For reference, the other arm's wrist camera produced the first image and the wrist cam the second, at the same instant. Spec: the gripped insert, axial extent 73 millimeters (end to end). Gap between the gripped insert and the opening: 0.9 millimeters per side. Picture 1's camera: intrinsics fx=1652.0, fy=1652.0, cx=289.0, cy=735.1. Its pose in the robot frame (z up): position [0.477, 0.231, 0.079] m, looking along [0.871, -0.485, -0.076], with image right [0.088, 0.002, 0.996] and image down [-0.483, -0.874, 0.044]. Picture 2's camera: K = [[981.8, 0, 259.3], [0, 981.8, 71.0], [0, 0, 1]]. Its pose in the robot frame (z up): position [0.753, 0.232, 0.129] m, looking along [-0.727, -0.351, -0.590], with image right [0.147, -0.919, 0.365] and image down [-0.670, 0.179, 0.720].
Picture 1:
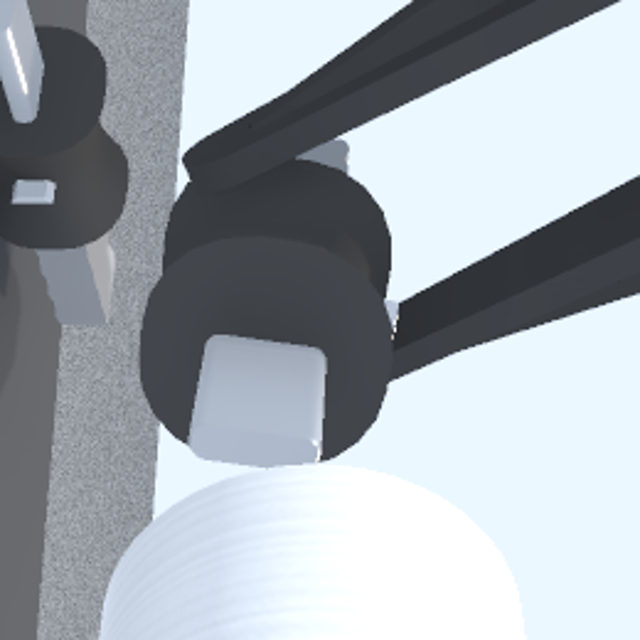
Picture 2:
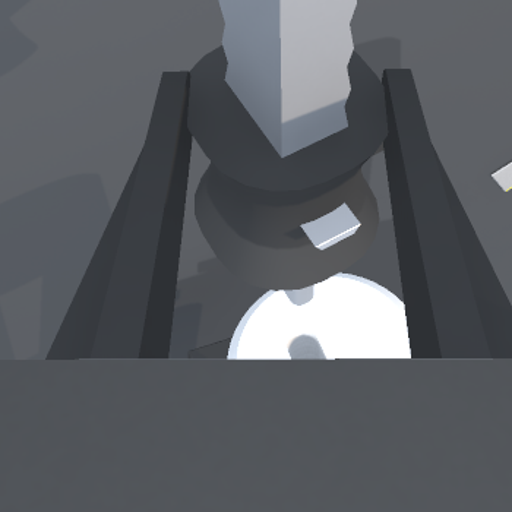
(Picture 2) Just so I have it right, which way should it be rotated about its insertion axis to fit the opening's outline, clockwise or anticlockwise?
Clockwise
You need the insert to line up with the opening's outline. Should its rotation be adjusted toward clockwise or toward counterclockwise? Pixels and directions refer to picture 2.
It should be adjusted toward clockwise.
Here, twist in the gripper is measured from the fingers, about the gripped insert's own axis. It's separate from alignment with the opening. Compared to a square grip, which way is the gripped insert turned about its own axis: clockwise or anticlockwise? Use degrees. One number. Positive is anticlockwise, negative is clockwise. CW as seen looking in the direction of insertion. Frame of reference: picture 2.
+30
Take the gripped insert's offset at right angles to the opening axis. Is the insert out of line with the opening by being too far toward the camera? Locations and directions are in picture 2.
No
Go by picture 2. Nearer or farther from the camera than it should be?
farther
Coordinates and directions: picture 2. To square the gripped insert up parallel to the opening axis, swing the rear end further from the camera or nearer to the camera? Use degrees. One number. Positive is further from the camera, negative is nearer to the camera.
+1
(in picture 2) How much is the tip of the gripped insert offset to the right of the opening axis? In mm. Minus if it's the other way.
-1.4
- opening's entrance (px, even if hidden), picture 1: (321, 598)
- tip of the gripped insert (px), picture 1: (254, 449)
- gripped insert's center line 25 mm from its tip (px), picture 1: (268, 331)
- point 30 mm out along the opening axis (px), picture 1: (318, 400)
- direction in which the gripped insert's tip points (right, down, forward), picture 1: [-0.04, 0.62, -0.78]
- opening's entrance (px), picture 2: (313, 367)
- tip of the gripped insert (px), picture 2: (286, 274)
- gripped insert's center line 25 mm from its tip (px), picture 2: (285, 181)
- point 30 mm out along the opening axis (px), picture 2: (296, 277)
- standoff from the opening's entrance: 21.7 mm
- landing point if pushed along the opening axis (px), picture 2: (299, 338)
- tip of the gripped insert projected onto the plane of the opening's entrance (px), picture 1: (249, 598)
